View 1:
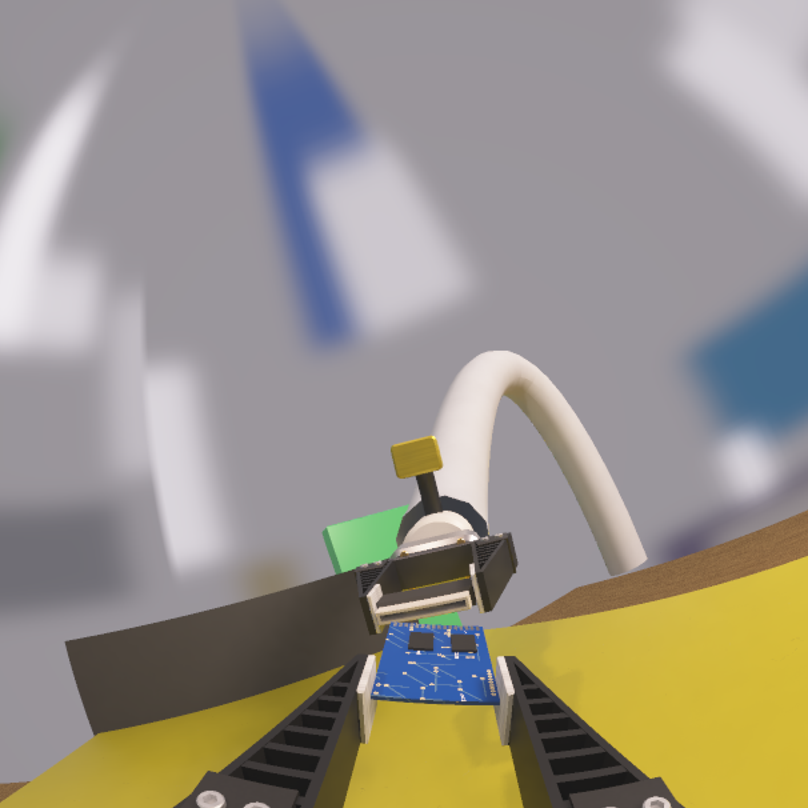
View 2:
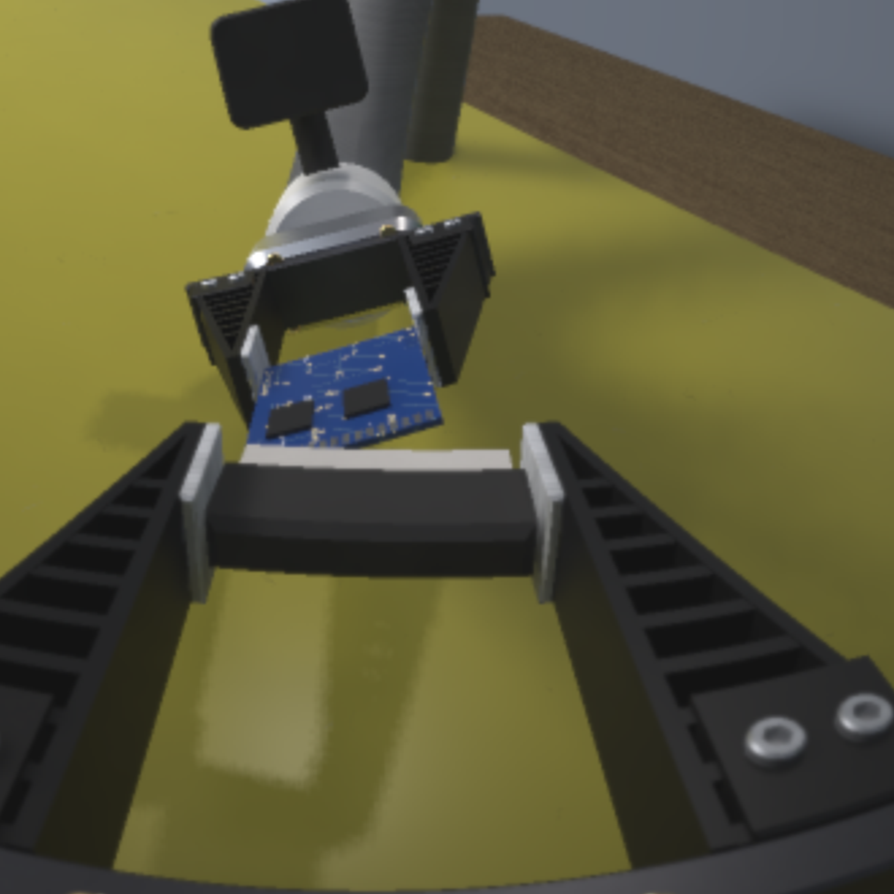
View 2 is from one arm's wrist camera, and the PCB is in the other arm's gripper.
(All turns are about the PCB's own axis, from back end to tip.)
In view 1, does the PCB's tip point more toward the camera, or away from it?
away
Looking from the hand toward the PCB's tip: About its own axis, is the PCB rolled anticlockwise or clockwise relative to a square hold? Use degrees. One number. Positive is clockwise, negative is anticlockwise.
2.5
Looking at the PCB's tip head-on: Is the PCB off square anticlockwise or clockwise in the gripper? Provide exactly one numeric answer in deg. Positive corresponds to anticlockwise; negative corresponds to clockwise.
2.5
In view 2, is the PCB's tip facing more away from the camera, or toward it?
toward
